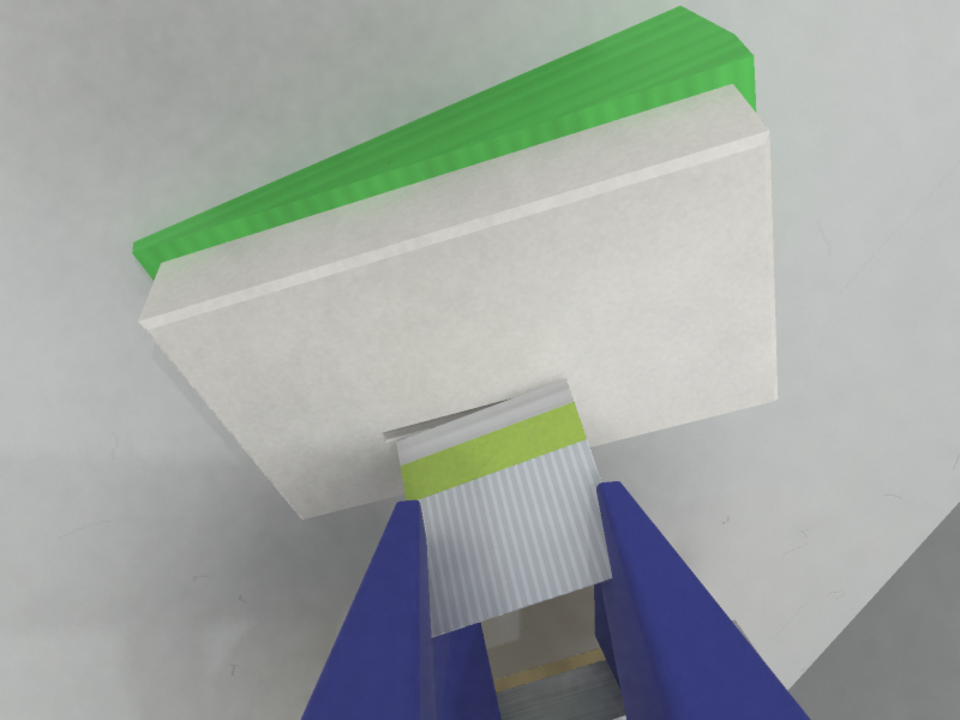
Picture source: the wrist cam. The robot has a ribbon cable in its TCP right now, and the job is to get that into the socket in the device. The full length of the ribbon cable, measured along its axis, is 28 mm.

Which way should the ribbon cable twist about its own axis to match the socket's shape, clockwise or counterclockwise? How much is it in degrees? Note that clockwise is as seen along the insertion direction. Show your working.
Across its leading end, its midline runs from (400, 441) to (563, 380)
Matched to the socket, that would run from (397, 438) to (564, 383)
So it's rolled about 5° counterclockwise
=> 5° clockwise
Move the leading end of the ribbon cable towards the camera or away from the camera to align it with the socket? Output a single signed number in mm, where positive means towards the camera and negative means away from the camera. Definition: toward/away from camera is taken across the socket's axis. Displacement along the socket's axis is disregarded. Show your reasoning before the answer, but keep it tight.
Leading end at (480, 411), socket at (472, 414)
Gap along the axis ≈ 1.4 mm
Pushed straight in, it lands at (479, 404)
Its miss has a component of 9.1 px towards the camera
Scale that way ≈ 4.68 px/mm
Offset = 9.1 / 4.68 = 1.9 mm
=> -1.9
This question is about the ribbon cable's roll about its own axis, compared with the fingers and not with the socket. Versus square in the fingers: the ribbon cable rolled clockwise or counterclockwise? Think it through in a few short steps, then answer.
Across its leading end, its midline runs from (400, 441) to (563, 380)
Square in the fingers, that would run from (392, 429) to (565, 394)
So it's rolled about 18° counterclockwise
=> counterclockwise
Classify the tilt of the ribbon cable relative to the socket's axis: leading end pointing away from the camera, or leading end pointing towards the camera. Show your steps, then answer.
Leading end at (480, 411)
20 mm back along its center line: (512, 541)
If it were straight, that would be at (492, 529)
The difference has a component of 17.4 px away from the camera
At about 4.48 px/mm, that's 17.4 / 4.48 = 3.9 mm
Its back end leans asin(3.9 / 20) = 11° that way, so its leading end points towards the camera
=> towards
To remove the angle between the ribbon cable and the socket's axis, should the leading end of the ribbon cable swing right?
yes
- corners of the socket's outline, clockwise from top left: (382, 434), (561, 386), (564, 394), (386, 441)
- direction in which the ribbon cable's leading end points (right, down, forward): [-0.21, -0.79, 0.57]
